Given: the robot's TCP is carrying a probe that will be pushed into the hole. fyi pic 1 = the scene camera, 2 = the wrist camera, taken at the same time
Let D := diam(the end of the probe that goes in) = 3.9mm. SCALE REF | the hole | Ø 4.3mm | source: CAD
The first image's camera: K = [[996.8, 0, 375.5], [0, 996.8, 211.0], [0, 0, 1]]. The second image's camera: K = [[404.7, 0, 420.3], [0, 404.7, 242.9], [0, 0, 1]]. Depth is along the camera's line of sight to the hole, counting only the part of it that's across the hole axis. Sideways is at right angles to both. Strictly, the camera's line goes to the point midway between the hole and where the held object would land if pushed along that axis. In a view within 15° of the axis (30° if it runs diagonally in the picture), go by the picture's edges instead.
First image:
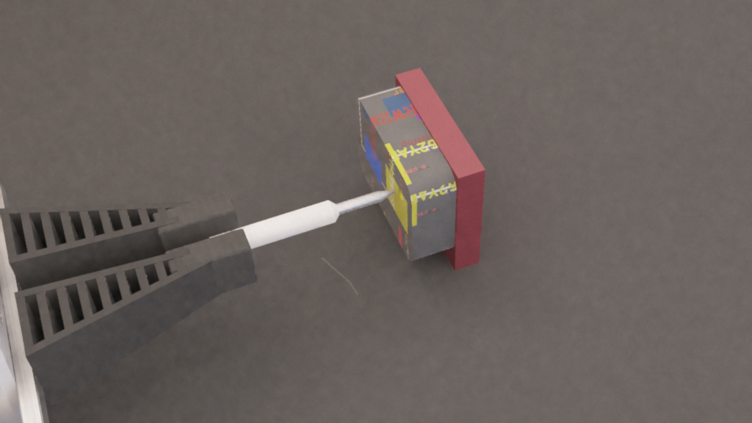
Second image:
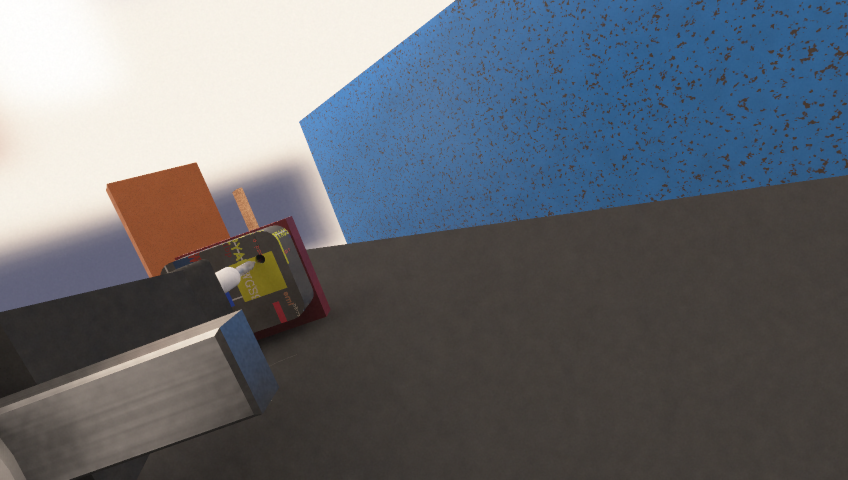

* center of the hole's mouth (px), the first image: (400,194)
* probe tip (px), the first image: (395,191)
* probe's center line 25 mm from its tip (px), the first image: (329,212)
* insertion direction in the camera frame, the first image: [0.93, -0.30, 0.21]
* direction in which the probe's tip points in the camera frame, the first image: [0.93, -0.30, 0.21]
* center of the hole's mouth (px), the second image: (260,259)
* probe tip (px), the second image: (254,262)
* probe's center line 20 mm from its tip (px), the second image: (234,274)
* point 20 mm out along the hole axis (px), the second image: (240,270)
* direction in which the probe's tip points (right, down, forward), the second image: [-0.01, -0.19, 0.98]
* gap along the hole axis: 1.1 mm
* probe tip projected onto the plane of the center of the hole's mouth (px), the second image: (255,261)
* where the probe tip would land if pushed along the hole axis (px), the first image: (398,190)
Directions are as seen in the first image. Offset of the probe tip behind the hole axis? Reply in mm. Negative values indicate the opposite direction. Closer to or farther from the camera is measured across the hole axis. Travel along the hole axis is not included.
+1.7
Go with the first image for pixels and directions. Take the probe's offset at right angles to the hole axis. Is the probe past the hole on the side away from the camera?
Yes
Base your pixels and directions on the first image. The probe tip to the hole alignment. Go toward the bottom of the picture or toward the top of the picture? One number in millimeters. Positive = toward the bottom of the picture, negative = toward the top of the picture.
+1.5
